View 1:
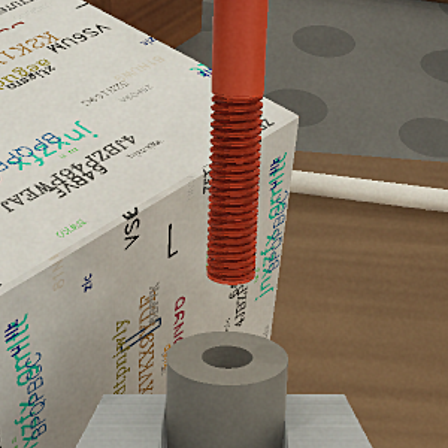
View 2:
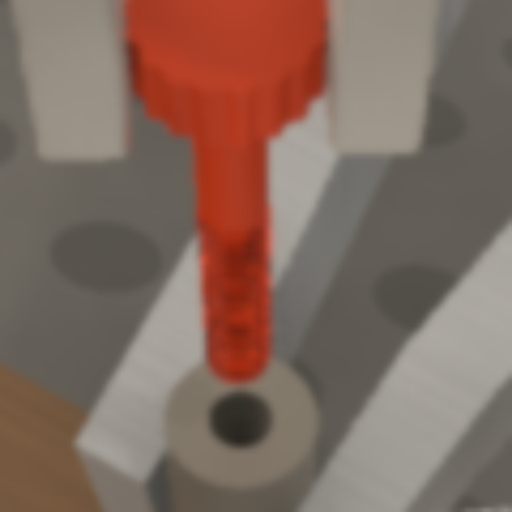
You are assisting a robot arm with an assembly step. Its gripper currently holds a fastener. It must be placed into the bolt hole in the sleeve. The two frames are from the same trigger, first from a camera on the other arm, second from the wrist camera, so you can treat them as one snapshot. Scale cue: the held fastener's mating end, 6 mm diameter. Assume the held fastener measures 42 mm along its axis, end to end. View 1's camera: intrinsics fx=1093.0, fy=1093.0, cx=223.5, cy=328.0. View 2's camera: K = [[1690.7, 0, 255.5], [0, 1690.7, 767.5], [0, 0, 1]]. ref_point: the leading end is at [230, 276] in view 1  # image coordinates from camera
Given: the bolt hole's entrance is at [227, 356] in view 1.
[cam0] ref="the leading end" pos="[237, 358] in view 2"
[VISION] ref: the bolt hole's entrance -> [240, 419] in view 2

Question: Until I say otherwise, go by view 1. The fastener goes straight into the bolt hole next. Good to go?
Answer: Yes. It's lined up and straight, so slide it straight in.
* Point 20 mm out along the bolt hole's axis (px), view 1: [231, 201]
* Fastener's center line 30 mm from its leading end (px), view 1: [240, 17]
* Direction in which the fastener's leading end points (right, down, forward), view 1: [-0.03, 0.91, 0.42]
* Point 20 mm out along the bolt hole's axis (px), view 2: [238, 298]
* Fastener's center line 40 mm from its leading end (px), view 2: [227, 33]
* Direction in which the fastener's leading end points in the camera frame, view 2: [0.01, 0.33, 0.94]
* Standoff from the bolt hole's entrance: 10.7 mm
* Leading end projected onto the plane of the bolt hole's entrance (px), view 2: [239, 418]
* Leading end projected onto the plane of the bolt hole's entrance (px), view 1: [228, 356]
